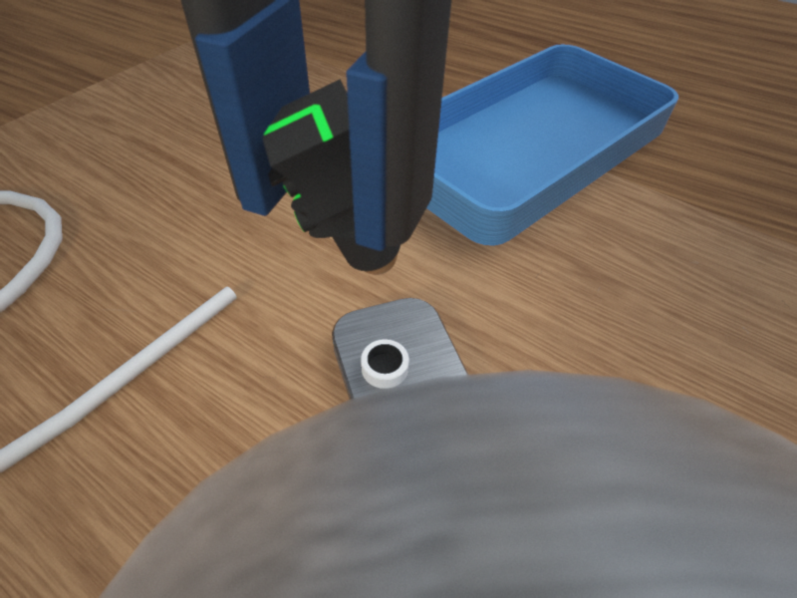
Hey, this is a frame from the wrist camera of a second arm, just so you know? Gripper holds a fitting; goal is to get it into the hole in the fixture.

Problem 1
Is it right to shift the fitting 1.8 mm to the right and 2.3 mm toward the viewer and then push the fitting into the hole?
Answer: Not yet. That move goes the wrong way. Tilt the fitting's rear end 17 degrees to the right and 8 degrees away from the viewer, pivoting on its tip. Shift the fitting 1.8 mm to the right and 2.3 mm away from the viewer. Then slide it straight in.
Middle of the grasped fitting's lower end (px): (379,260)
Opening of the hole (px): (385,358)
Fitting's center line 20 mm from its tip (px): (356,215)
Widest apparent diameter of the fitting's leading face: 35 px
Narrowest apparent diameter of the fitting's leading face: 27 px
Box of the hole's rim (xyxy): [367, 344, 402, 373]
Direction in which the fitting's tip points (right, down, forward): [0.27, 0.49, 0.83]
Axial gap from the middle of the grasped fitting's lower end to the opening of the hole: 55.2 mm
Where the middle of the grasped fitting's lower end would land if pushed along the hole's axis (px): (380,363)
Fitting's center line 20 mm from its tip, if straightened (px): (379,205)
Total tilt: 19 degrees
